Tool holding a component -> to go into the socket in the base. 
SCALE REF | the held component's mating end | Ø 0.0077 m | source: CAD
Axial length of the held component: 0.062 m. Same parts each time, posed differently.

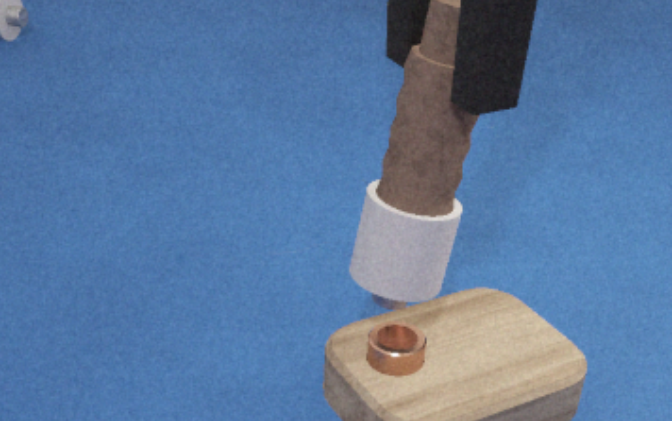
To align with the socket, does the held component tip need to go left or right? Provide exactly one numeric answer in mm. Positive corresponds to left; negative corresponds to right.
-2.5
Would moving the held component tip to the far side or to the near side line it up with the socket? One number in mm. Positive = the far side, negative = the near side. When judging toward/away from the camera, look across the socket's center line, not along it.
-3.9
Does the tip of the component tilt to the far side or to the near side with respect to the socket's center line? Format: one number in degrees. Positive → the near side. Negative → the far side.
5
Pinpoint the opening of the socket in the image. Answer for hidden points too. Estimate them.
[397, 337]
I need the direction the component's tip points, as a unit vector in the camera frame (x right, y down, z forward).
[-0.19, 0.85, 0.50]

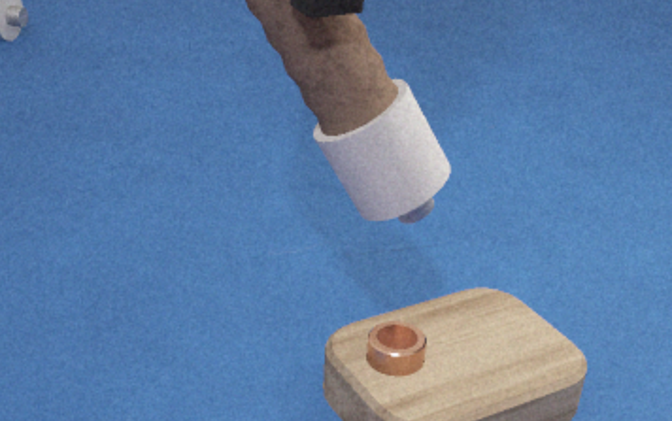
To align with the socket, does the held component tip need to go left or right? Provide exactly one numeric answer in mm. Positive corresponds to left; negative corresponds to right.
1.3
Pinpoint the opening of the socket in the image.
[397, 337]
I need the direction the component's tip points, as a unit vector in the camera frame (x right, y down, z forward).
[0.48, 0.73, 0.49]

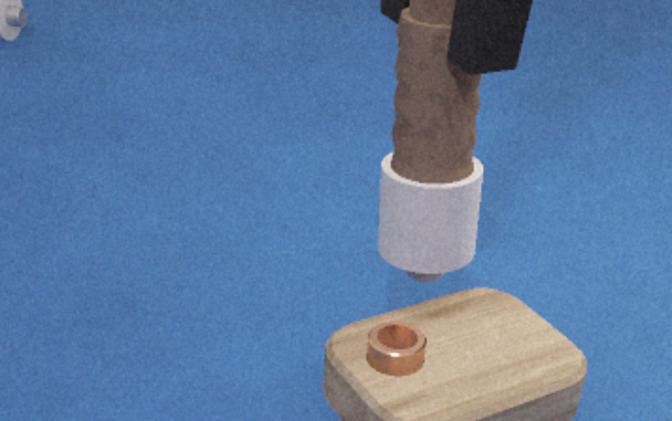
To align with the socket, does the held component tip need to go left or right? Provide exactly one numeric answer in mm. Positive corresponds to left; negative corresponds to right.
4.1
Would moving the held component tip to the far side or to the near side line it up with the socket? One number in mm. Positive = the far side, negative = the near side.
-2.7
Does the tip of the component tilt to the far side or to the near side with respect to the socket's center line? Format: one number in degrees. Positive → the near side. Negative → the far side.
1
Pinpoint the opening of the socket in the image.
[397, 337]
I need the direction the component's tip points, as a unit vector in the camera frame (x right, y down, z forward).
[-0.01, 0.84, 0.55]
